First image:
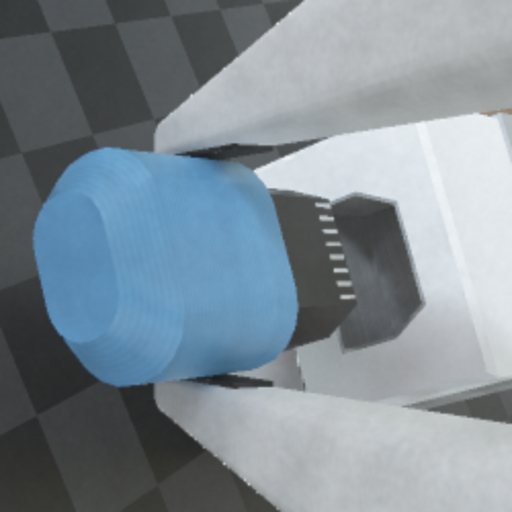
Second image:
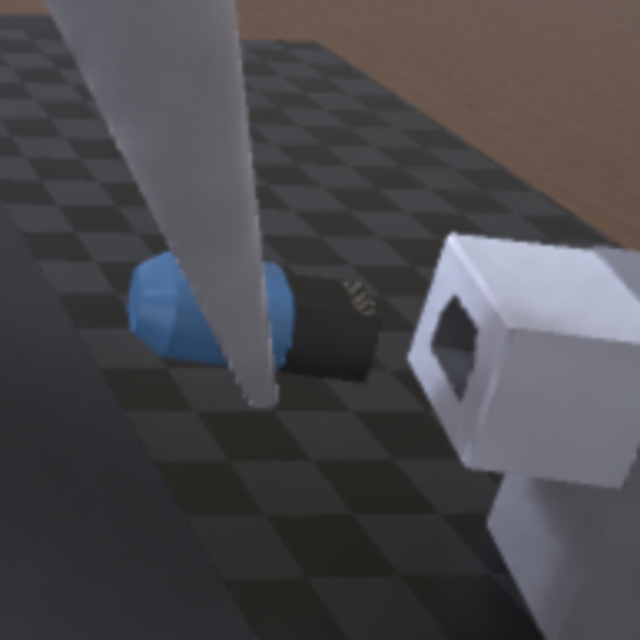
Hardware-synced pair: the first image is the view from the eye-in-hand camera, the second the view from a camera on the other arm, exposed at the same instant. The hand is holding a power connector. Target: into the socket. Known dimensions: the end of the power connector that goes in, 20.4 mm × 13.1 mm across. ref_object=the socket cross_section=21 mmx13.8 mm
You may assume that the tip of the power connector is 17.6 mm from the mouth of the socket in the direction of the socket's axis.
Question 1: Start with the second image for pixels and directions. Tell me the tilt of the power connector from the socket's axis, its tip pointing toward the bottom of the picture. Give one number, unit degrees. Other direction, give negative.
0
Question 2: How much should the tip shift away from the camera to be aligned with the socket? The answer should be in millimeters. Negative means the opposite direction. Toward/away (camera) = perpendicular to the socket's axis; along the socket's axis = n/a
0
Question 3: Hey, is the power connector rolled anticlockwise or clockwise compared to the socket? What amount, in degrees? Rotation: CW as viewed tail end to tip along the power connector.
0°
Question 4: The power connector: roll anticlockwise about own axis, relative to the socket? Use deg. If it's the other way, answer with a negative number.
0
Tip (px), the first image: (302, 265)
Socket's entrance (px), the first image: (366, 267)
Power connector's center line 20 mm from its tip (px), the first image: (213, 266)
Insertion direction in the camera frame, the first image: [0.65, 0.00, 0.76]
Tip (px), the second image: (362, 328)
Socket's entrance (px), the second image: (455, 342)
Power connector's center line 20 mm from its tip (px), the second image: (259, 315)
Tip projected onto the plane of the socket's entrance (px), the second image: (455, 340)
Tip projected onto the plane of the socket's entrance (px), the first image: (367, 265)
